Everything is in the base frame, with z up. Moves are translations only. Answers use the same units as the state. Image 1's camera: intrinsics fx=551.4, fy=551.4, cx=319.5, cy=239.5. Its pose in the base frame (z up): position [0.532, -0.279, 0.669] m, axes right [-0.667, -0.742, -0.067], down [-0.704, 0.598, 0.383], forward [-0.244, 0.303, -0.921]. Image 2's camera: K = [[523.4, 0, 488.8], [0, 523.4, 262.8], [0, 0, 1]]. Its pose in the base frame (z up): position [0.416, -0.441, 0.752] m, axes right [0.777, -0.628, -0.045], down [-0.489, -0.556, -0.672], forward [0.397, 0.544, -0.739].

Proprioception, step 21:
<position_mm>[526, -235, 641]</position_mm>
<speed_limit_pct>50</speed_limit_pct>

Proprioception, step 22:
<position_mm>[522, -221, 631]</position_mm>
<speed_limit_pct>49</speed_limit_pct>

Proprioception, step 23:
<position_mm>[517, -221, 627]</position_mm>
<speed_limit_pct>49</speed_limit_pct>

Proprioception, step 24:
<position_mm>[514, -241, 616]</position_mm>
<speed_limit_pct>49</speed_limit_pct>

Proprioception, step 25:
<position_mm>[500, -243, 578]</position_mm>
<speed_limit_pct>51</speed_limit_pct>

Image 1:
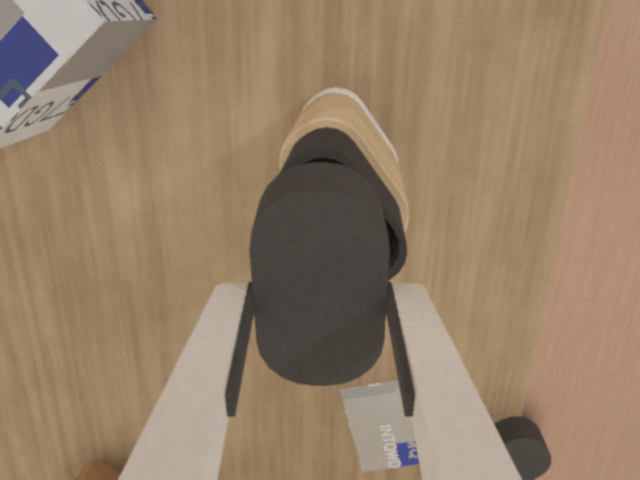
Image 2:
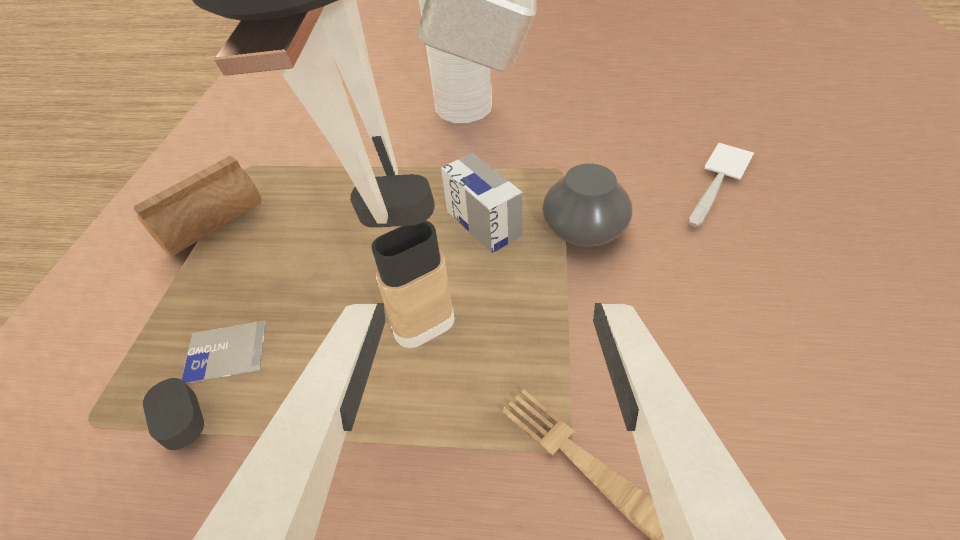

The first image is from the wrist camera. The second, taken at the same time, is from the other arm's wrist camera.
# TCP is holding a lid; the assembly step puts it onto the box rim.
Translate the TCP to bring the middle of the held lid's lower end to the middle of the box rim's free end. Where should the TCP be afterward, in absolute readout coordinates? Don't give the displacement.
[499, -247, 561]
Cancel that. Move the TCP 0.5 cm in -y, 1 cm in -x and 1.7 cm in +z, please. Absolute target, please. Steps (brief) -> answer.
Now at [500, -243, 578]
Move by [-10, -5, 17]
x: 500 - 10 = 490
y: -243 - 5 = -248
z: 578 + 17 = 595
Answer: [490, -248, 595]
